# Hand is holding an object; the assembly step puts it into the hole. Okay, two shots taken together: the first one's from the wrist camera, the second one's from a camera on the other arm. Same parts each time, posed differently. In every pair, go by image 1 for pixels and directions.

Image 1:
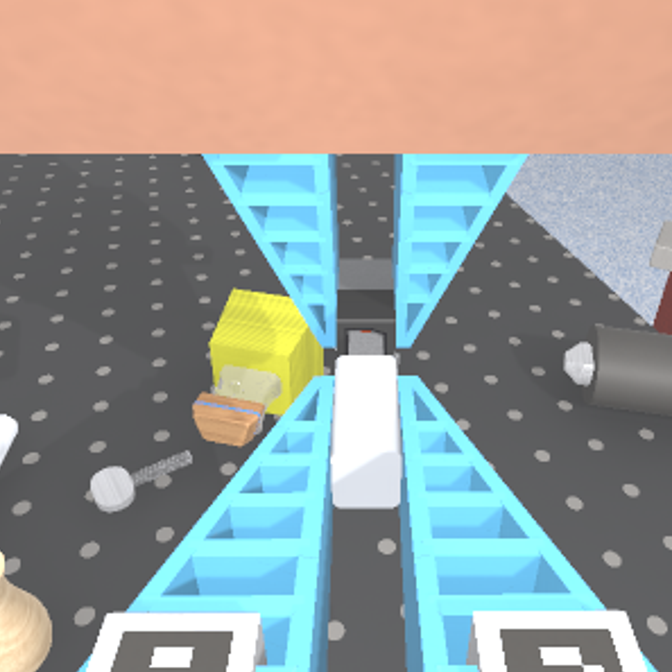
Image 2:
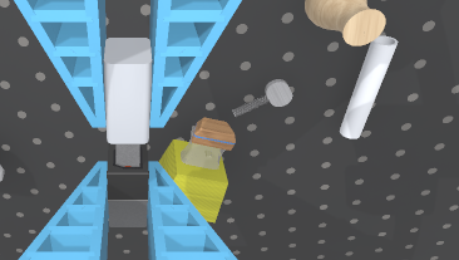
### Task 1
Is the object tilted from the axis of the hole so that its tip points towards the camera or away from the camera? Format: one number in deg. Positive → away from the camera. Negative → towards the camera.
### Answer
0

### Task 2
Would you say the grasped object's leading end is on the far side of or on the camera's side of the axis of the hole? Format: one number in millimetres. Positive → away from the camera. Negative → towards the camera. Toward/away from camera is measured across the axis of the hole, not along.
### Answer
0

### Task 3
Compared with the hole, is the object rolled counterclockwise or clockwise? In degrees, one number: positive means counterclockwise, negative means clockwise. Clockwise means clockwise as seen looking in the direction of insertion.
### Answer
0

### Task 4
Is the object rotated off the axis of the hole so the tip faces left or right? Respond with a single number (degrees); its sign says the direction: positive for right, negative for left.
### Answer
0

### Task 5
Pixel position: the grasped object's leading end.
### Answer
(365, 346)

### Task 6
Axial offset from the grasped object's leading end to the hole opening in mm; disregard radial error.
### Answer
0 mm

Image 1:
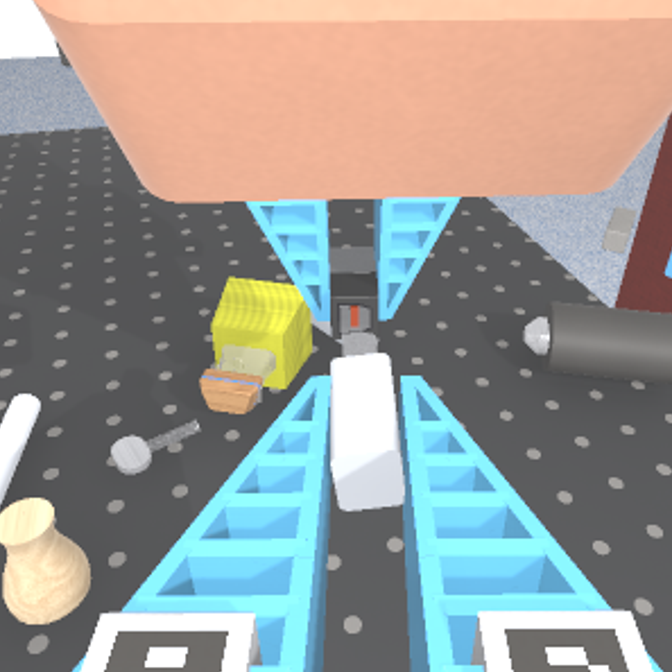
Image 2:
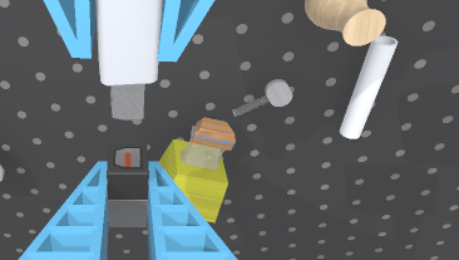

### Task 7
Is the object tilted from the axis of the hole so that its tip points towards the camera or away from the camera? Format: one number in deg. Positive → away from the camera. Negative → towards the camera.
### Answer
0

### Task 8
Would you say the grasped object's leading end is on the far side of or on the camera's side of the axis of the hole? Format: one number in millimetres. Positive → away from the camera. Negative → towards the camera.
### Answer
-13

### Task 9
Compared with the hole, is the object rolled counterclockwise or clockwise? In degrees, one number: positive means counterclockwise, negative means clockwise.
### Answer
6

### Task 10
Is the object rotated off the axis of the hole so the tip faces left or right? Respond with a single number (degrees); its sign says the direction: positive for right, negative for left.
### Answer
0

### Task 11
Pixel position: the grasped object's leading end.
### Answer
(360, 346)

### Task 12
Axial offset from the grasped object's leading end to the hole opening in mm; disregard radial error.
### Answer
30 mm
